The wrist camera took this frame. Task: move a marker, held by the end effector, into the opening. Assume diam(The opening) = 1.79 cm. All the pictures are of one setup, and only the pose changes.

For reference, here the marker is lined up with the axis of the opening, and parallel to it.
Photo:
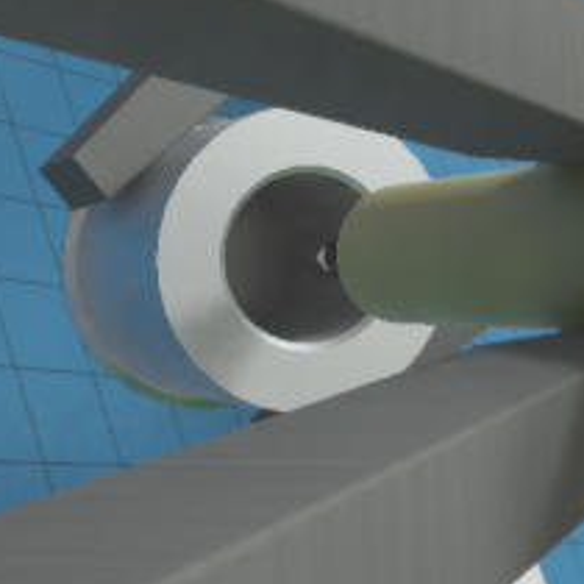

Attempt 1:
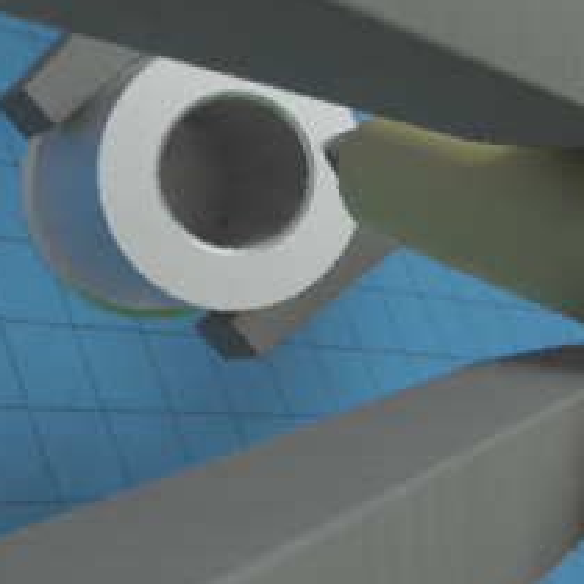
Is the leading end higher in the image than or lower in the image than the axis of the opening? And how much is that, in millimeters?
higher, 1.1 mm
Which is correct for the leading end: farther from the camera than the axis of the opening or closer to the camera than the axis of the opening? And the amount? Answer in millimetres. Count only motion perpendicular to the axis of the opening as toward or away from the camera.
closer, 0.3 mm
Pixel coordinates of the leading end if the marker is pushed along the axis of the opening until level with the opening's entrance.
(232, 163)
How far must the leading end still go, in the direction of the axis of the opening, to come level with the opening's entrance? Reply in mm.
29.6 mm

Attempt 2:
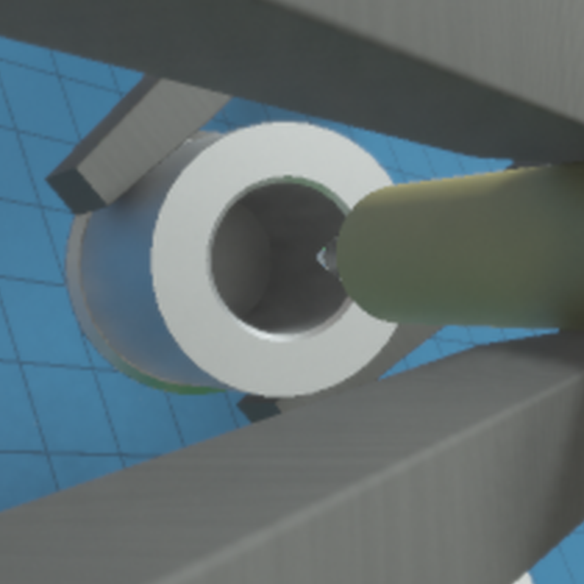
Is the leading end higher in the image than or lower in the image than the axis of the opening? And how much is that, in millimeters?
0.0 mm
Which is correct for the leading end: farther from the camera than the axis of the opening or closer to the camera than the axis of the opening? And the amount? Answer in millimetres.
closer, 5.8 mm
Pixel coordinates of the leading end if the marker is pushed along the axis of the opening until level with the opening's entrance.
(239, 260)
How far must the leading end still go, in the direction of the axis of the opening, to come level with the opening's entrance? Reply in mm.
26.5 mm

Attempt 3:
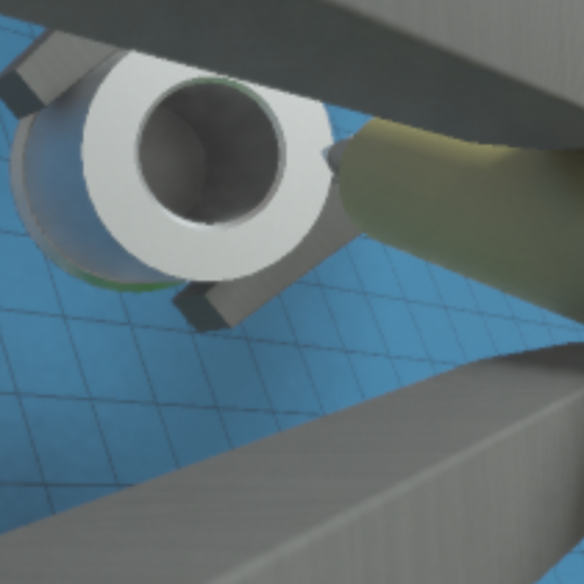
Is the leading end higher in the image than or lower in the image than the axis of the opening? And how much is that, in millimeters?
lower, 2.5 mm
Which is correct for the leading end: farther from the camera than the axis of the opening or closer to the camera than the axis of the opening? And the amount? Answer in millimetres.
closer, 2.9 mm
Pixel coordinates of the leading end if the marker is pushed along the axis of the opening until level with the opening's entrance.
(193, 176)
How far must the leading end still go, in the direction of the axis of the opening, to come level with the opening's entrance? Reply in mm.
45.4 mm

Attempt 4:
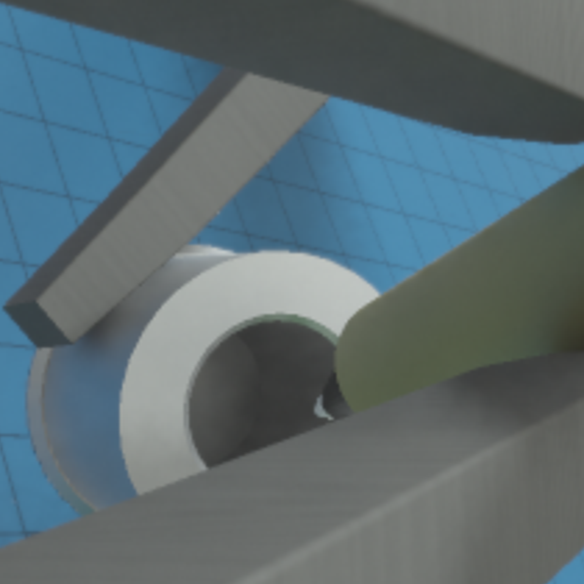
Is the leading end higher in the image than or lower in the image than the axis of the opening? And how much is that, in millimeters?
higher, 0.6 mm
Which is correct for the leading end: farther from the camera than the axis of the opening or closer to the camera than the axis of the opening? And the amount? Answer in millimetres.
farther, 2.7 mm
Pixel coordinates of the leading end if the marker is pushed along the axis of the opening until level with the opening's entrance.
(304, 407)
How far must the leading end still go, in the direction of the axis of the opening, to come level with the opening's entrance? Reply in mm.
4.7 mm

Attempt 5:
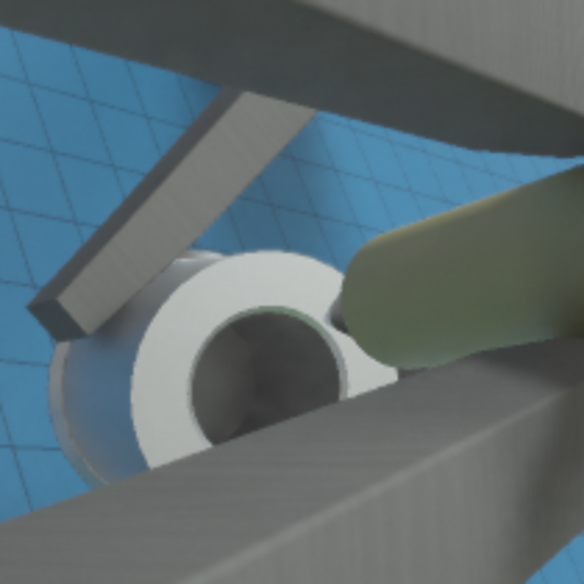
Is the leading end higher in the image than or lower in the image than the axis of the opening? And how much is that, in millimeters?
higher, 7.7 mm
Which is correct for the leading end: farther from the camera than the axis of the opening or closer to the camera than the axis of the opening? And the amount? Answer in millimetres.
closer, 3.9 mm
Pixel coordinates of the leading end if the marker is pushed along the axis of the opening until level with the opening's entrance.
(241, 320)
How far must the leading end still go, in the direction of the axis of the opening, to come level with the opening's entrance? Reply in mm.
27.9 mm

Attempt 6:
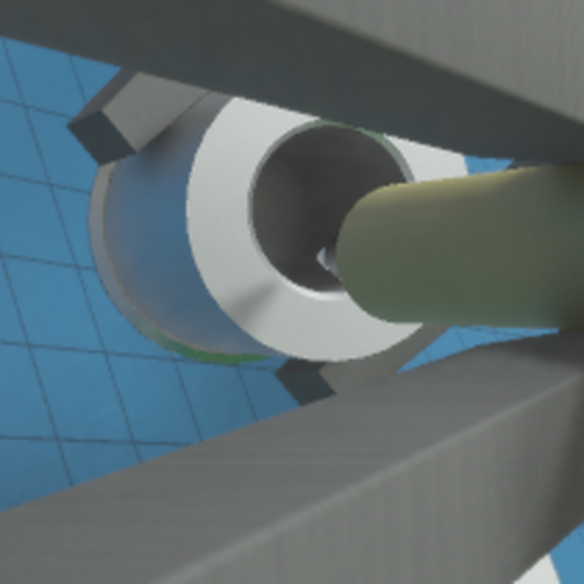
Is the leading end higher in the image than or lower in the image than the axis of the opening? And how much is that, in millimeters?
lower, 4.9 mm
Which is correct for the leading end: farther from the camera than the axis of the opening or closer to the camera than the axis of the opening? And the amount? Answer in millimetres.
closer, 3.6 mm
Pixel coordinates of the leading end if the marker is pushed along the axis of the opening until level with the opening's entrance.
(306, 257)
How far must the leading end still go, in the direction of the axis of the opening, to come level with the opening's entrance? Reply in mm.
5.0 mm

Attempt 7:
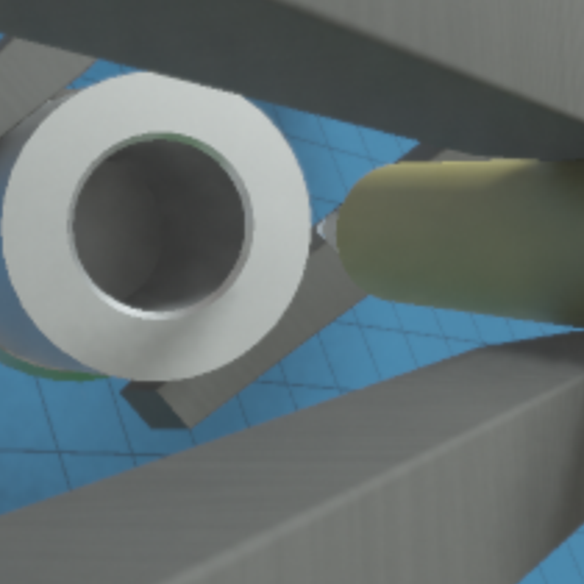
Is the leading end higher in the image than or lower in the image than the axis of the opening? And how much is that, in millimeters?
lower, 1.8 mm
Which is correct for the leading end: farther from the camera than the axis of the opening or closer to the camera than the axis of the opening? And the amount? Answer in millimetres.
farther, 13.4 mm
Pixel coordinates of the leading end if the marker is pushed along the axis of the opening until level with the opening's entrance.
(289, 231)
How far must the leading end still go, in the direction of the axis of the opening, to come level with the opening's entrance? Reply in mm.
9.9 mm
